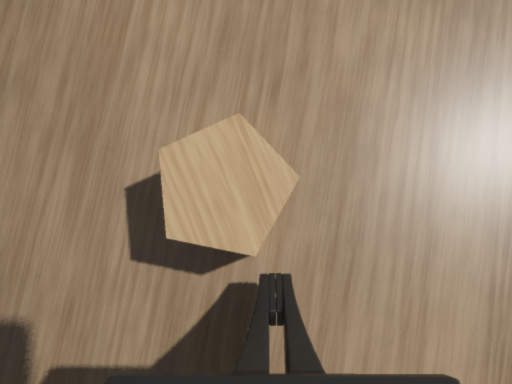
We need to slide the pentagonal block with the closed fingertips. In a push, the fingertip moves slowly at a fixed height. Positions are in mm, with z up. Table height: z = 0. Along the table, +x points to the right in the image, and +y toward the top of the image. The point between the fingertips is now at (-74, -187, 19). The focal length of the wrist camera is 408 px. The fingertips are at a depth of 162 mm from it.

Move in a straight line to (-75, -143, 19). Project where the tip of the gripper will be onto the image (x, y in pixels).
(273, 172)

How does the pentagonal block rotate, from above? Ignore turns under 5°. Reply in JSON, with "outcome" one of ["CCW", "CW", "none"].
{"outcome": "CCW"}
